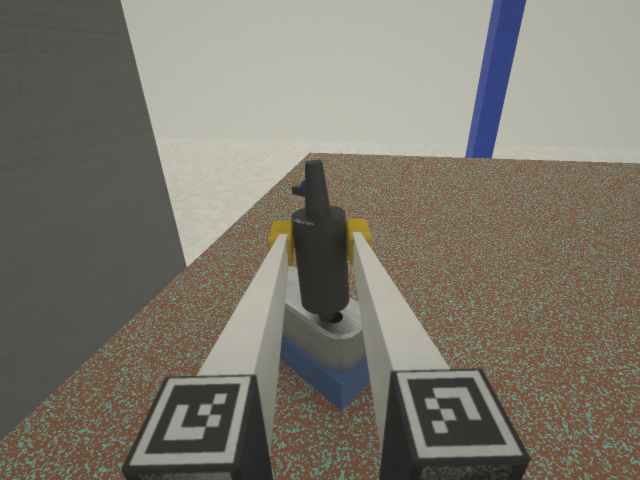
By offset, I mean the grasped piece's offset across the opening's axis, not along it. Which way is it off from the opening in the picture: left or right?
Left
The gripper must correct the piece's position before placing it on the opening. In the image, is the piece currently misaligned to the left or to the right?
To the left
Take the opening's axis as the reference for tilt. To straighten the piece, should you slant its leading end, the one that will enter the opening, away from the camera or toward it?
away
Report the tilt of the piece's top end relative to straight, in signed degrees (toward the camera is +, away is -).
-3°
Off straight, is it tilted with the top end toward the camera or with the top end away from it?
Top away
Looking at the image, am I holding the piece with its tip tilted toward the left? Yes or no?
No
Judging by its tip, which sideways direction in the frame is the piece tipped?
Right
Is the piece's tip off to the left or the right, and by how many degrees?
The right, 3°
